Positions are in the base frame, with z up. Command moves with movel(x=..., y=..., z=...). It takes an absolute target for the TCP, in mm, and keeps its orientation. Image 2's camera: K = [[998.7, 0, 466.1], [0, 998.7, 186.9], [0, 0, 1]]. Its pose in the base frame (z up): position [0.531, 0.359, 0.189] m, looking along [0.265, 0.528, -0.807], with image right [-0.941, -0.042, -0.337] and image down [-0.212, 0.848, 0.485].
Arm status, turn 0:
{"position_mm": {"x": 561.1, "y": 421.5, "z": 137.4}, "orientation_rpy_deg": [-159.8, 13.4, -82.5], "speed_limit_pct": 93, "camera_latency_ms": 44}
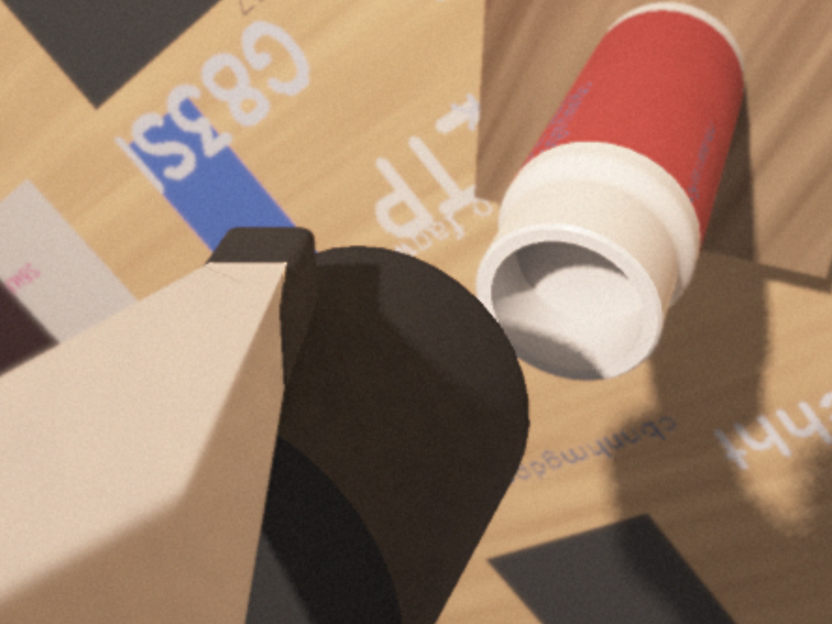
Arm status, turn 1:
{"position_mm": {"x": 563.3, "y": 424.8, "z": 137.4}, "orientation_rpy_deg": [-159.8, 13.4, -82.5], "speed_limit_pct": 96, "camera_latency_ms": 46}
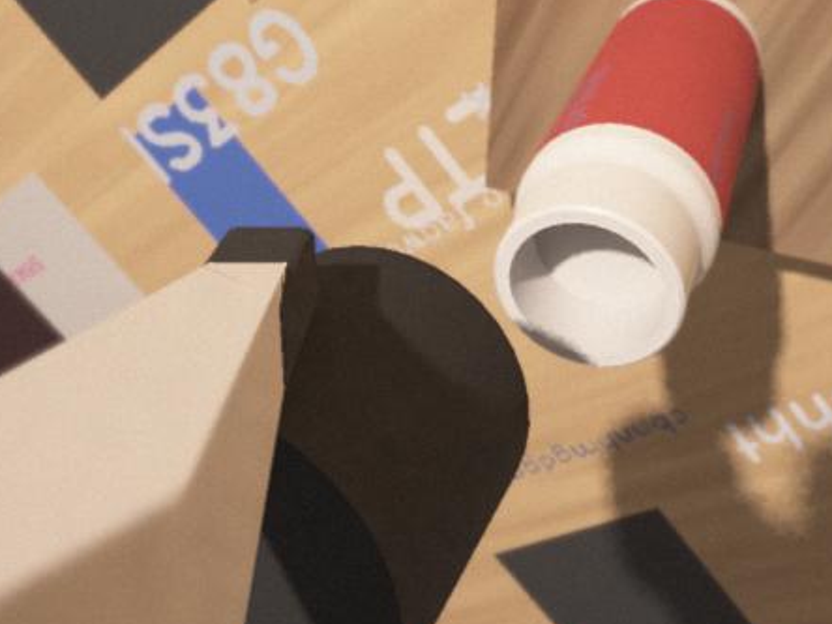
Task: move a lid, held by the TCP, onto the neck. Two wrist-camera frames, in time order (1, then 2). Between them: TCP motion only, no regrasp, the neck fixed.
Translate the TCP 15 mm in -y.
movel(x=563.3, y=409.8, z=137.4)
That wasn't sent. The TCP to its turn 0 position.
movel(x=561.1, y=421.5, z=137.4)
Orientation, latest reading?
[-159.8, 13.4, -82.5]
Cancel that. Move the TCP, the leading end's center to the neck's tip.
movel(x=549.9, y=431.6, z=104.8)
